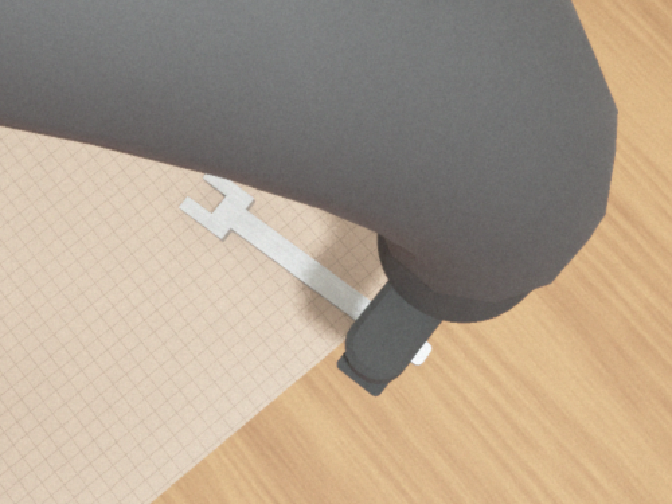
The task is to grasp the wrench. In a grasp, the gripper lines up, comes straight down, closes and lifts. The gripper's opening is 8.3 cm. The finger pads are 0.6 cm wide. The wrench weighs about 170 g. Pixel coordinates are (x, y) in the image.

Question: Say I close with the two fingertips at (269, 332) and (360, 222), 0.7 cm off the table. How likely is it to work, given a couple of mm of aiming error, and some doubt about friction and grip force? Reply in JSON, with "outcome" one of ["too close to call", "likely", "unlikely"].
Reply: {"outcome": "too close to call"}
